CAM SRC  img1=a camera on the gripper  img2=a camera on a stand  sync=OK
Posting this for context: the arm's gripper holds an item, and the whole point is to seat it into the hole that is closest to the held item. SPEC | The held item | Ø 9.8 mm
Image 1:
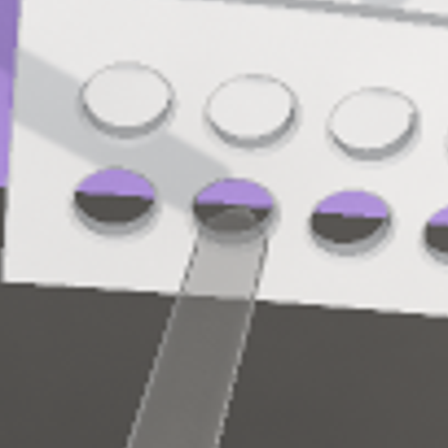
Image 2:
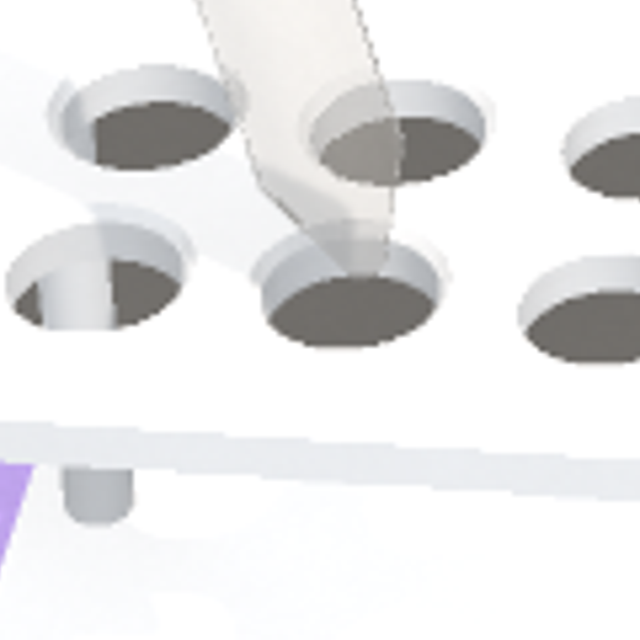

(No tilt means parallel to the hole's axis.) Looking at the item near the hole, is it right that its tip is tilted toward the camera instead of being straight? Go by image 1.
No
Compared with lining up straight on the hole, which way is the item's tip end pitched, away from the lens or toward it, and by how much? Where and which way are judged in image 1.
Away from the lens, 6.1°
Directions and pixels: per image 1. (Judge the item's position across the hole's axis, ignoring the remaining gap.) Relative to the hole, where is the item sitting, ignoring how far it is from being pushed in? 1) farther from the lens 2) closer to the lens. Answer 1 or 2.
2
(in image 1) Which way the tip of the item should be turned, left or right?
It should be turned to the left.
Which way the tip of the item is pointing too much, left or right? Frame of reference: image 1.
It points too much to the right.
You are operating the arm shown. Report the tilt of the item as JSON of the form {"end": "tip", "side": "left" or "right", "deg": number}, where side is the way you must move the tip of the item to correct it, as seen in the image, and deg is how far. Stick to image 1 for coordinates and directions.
{"end": "tip", "side": "left", "deg": 11.4}
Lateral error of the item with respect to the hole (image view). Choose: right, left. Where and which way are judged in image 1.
Right
